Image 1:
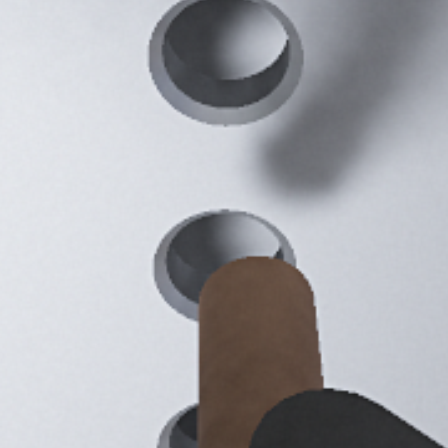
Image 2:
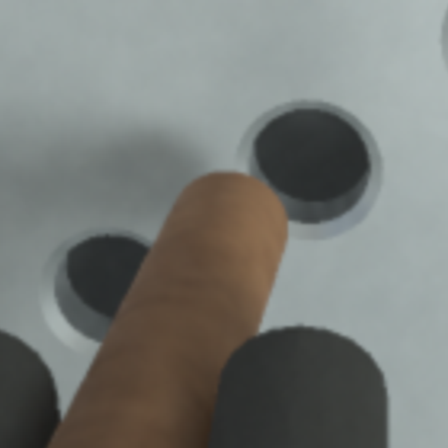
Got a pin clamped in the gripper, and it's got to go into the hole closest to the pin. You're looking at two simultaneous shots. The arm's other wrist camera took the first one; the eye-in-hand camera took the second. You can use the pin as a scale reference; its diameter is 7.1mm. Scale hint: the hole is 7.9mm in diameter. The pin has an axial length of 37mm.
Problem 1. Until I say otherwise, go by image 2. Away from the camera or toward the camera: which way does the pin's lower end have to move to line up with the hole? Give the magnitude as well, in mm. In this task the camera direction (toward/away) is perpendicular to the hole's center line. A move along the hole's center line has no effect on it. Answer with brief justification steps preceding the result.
Image 2: tip at (231, 221), hole at (308, 171)
Image 1: tip at (256, 297), hole at (225, 269)
Let g be the gap along the axis, d the offset away from image 2's camera, and s the offset to the right in image 2
s ≈ -3.9 mm
In image 2 it looks 3.7 mm out along the axis: 0.35 g + 0.93 d + 0.05 s = 3.7
In image 1 it looks 1.6 mm out along the axis: 0.57 g - 0.59 d + 0.57 s = 1.6
Solving: g = 7.9 mm, d = 1.2 mm
=> toward, 1.2 mm
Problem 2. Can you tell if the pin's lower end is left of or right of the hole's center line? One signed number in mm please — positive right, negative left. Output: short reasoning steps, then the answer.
Tip at (231, 221), hole at (308, 171)
Gap along the axis ≈ 8.0 mm
Pushed straight in, it lands at (244, 174)
Its miss has a component of 61.3 px left
Scale that way ≈ 15.68 px/mm
Offset = 61.3 / 15.68 = 3.9 mm
=> -3.9
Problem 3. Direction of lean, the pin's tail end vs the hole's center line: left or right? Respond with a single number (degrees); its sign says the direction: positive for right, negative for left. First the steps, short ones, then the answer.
Tip at (231, 221)
20 mm back along its center line: (165, 379)
If it were straight, that would be at (186, 380)
The difference has a component of 20.9 px left
At about 20.92 px/mm, that's 20.9 / 20.92 = 1.0 mm
Its tail end leans asin(1.0 / 20) = 3° that way, so its tip points right
=> -3
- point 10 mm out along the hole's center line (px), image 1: (222, 363)
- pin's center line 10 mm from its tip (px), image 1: (261, 396)
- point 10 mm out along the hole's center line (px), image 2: (297, 231)
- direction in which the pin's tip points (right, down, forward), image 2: [0.12, -0.24, 0.96]
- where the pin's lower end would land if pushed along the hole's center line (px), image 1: (256, 225)
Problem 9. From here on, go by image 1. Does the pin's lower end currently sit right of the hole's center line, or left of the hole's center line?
right
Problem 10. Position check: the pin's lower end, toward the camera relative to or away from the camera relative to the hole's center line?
toward
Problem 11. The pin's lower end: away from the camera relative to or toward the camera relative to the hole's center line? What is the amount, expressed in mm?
toward, 3.6 mm
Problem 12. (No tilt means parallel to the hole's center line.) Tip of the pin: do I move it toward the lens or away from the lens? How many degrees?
Toward the lens, 2°
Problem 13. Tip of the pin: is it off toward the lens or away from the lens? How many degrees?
Away from the lens, 2°
